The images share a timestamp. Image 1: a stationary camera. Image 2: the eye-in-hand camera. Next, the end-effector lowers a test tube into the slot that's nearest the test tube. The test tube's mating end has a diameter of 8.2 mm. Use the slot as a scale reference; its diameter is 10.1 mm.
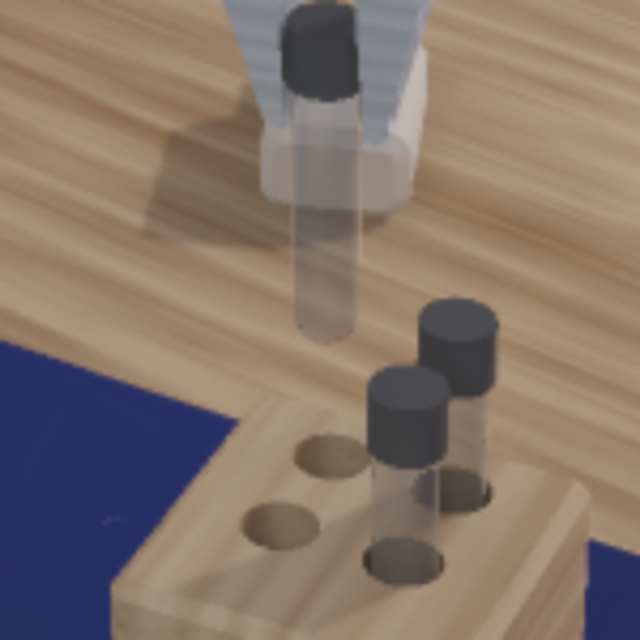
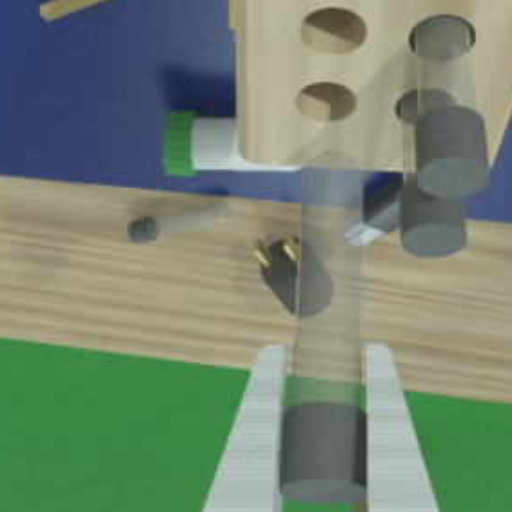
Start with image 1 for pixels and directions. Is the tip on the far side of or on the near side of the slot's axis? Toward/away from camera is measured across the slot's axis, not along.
Near side
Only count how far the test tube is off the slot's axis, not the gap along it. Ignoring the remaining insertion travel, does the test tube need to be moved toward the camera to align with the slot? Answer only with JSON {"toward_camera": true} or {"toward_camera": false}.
{"toward_camera": false}
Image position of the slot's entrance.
(331, 456)
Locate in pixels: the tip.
(326, 337)
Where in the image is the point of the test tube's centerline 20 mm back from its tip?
(326, 200)
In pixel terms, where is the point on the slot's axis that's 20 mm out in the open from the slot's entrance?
(334, 323)
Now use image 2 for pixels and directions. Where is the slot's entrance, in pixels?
(333, 31)
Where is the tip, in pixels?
(333, 157)
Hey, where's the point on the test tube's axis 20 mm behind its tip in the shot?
(329, 285)
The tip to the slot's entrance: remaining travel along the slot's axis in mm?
20 mm
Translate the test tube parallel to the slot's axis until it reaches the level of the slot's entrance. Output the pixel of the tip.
(334, 49)
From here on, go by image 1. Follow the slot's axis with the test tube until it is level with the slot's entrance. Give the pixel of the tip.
(323, 473)
